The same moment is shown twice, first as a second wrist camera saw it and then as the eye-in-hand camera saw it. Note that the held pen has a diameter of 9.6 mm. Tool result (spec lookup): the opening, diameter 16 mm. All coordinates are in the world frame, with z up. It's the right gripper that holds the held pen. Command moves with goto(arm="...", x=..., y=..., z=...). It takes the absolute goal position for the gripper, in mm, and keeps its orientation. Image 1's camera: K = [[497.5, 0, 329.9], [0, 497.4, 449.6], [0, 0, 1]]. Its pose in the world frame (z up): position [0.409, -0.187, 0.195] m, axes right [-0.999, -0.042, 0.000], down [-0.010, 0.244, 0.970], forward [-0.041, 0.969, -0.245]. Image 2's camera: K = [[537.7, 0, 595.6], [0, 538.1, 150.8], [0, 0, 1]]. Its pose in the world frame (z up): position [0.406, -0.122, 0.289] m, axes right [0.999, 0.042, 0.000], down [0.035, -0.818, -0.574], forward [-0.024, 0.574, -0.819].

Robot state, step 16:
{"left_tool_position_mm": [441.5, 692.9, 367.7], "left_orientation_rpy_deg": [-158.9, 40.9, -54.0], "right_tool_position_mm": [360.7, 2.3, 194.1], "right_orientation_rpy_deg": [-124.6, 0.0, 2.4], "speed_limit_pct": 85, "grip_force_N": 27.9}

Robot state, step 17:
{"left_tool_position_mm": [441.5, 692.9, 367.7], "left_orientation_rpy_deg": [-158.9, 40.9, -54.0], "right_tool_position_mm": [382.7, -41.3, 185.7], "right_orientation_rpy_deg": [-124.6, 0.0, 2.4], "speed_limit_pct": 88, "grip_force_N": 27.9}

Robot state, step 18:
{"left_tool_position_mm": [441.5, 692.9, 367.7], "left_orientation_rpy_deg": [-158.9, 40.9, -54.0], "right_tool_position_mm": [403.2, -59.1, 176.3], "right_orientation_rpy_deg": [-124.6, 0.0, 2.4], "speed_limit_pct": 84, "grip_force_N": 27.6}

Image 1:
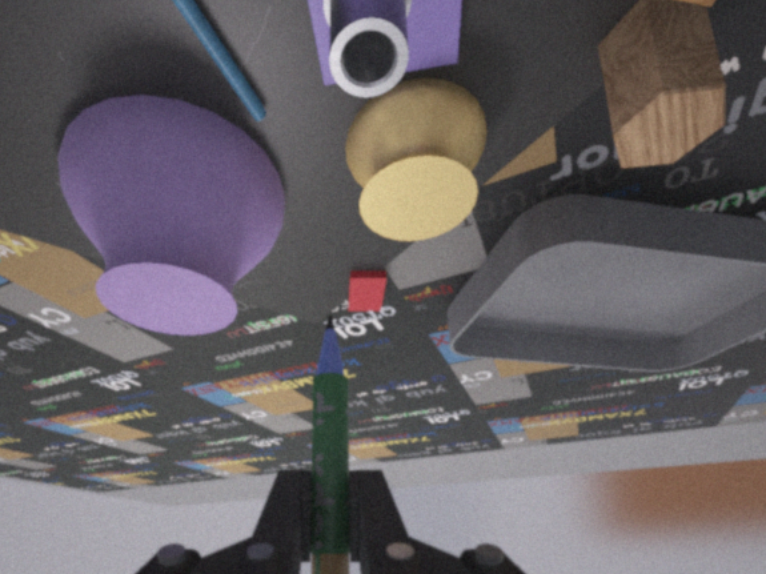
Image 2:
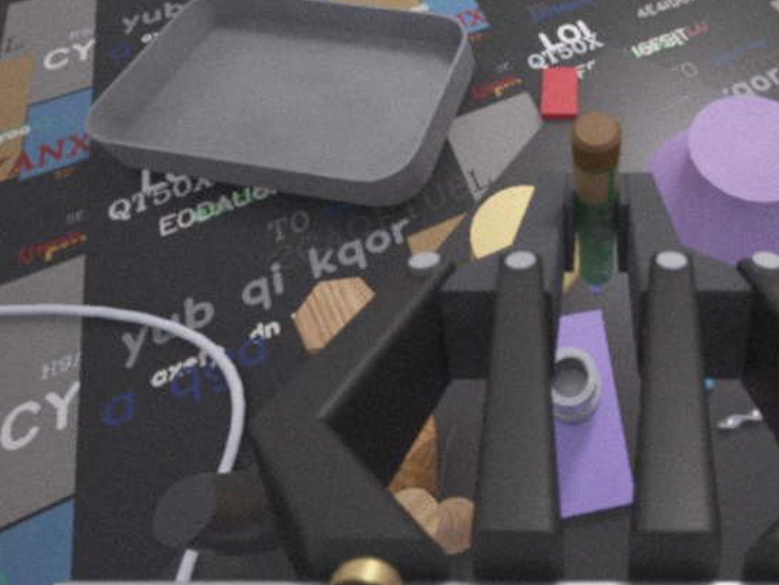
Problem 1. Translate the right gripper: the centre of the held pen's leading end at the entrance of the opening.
goto(arm="right", x=391.6, y=-65.5, z=92.4)
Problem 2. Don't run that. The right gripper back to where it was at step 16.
goto(arm="right", x=360.7, y=2.3, z=194.1)
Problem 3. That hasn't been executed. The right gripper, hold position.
goto(arm="right", x=403.2, y=-59.1, z=176.3)
